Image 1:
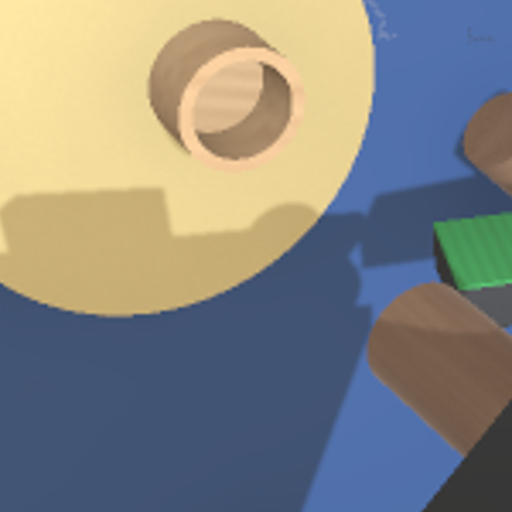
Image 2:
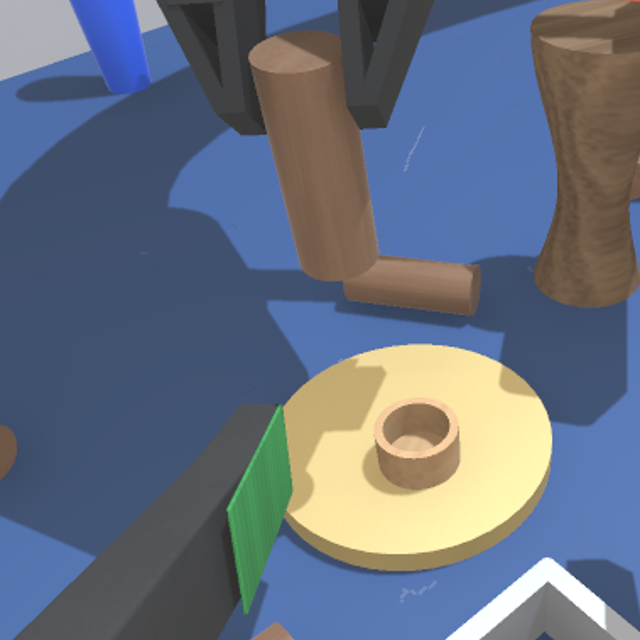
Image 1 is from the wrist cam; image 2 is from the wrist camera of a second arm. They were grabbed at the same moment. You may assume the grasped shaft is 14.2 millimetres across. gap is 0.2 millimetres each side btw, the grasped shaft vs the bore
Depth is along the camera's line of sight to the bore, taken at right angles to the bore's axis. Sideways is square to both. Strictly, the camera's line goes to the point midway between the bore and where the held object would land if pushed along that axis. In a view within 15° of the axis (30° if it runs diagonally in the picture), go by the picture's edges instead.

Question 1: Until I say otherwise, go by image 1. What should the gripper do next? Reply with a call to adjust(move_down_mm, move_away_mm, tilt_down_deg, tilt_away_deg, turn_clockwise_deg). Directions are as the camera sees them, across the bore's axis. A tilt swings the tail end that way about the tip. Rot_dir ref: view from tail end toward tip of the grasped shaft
adjust(-5.6, -8.7, 2, -3, 0)
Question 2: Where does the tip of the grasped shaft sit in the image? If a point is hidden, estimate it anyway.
(416, 333)
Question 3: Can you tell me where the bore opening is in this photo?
(243, 110)
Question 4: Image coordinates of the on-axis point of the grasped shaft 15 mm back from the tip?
(490, 397)
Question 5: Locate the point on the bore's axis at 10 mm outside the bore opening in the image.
(276, 141)
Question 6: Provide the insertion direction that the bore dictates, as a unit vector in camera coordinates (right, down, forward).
[-0.60, -0.50, 0.62]
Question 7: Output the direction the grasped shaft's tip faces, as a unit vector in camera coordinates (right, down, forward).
[-0.65, -0.49, 0.58]
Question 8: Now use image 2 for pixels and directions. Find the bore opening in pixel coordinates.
(416, 426)
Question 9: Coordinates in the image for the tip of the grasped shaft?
(339, 256)
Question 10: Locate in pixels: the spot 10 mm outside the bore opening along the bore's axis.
(412, 393)
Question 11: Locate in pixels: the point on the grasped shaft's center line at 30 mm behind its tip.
(306, 94)
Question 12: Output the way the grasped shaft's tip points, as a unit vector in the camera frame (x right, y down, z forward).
[0.05, 0.69, 0.73]
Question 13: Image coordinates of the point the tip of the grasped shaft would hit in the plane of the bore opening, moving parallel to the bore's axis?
(368, 429)
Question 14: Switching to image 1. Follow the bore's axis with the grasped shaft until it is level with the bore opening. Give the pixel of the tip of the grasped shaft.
(254, 175)
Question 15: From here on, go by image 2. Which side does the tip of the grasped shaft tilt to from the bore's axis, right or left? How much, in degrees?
right, 1°
